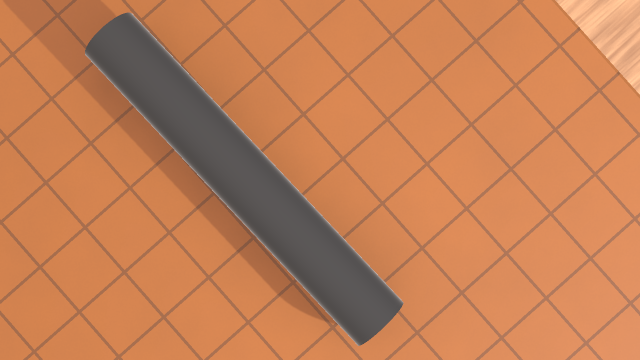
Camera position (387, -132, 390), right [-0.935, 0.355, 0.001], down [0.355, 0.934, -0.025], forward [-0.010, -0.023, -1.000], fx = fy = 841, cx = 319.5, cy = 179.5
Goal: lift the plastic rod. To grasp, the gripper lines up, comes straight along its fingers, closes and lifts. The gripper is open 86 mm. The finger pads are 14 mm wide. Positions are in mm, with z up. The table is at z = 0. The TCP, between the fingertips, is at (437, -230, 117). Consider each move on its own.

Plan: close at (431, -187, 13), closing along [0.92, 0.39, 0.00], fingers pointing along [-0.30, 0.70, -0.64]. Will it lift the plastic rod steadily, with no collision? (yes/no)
yes

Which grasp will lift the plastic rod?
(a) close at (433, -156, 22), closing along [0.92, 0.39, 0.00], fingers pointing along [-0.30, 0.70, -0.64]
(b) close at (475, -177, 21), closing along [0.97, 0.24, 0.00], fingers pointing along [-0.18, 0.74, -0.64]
(a)

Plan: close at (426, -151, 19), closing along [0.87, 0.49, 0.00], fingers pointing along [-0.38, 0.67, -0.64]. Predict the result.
It's held firmly, and lifts cleanly.
